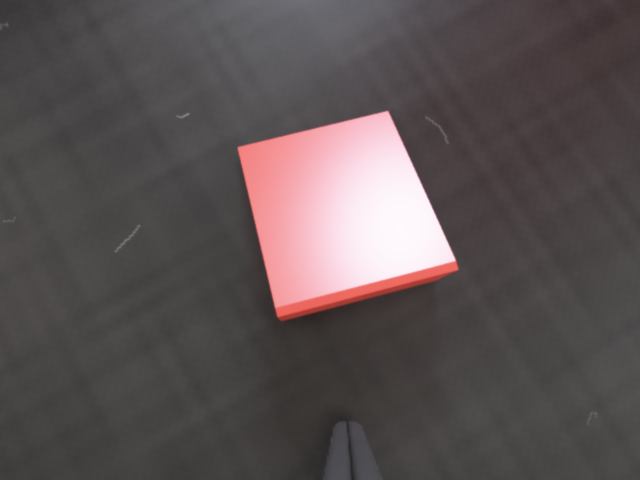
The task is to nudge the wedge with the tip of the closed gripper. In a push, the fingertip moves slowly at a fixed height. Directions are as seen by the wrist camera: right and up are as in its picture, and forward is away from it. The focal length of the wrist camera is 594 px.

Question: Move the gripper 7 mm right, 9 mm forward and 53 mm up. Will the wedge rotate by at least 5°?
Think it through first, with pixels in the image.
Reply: The push goes from (346, 430) to (374, 201).
In the image, it goes mostly up.
The center of mass is at (343, 230).
The push's line passes right of the center of mass.
Pushing up, right of the center of mass, turns it counterclockwise.
Answer: Yes
